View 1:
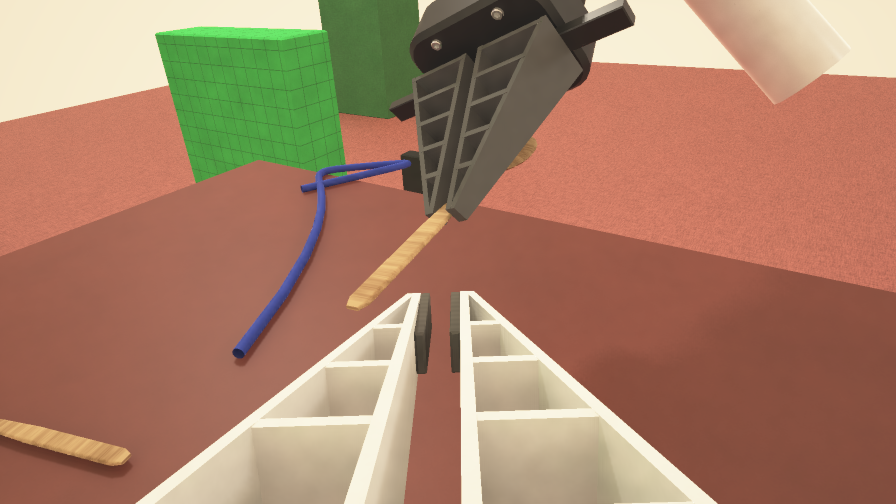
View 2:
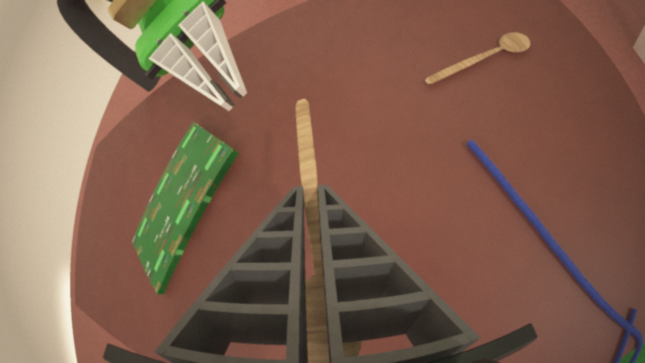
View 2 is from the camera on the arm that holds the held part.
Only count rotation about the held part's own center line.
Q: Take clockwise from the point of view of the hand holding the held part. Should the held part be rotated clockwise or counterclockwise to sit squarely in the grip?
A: Clockwise
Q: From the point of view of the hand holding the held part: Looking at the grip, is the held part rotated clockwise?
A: No
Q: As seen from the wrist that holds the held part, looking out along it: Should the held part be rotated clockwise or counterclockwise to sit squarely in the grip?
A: Clockwise
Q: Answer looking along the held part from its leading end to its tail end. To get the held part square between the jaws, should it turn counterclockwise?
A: Yes
